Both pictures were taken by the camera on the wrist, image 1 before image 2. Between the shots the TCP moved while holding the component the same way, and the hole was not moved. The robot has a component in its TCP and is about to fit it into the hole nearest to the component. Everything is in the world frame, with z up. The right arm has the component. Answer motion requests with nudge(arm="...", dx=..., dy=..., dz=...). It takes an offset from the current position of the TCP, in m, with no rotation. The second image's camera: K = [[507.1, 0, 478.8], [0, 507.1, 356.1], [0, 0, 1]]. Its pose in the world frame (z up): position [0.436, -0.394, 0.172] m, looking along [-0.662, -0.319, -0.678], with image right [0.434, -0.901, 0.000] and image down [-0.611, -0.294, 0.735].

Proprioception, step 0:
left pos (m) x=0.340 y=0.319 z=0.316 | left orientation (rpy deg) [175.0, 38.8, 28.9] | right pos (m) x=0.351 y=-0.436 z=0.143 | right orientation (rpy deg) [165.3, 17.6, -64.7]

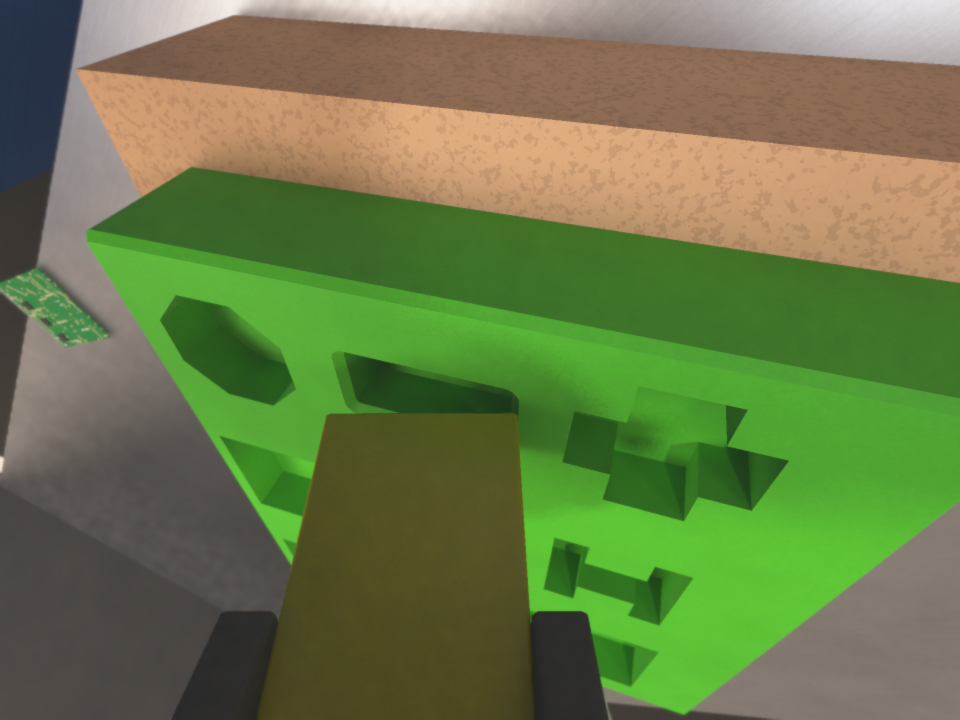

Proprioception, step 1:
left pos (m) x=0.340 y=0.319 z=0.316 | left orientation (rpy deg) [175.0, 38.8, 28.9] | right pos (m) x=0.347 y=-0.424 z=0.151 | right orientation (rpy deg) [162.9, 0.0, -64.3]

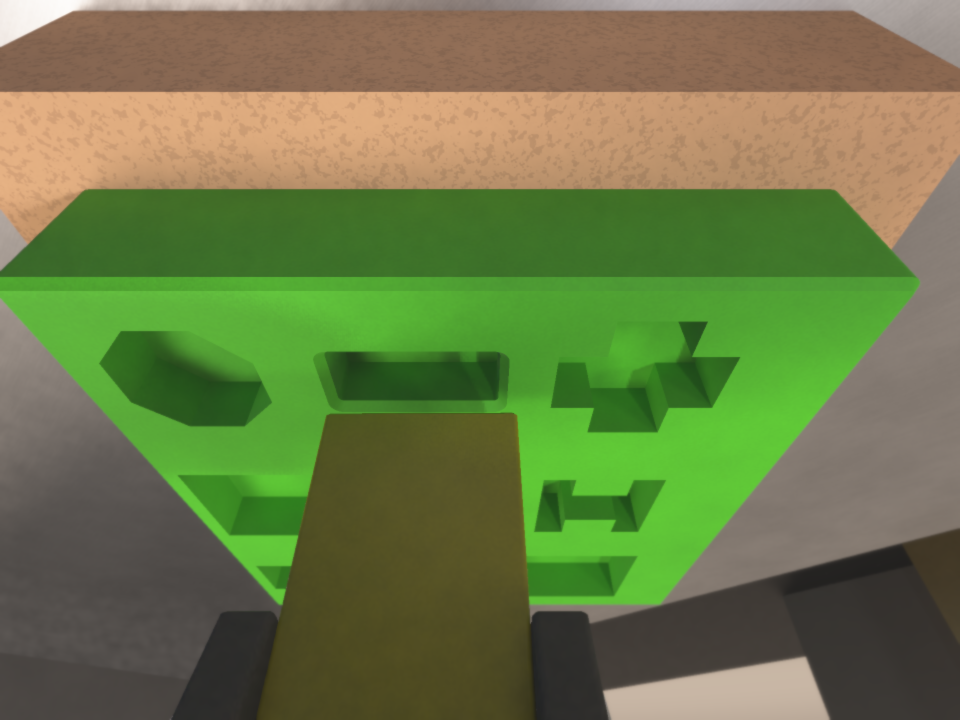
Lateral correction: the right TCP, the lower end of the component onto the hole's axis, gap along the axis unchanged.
nudge(arm="right", dx=-0.002, dy=0.003, dz=0.000)
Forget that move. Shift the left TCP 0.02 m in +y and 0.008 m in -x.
nudge(arm="left", dx=-0.008, dy=0.020, dz=0.000)
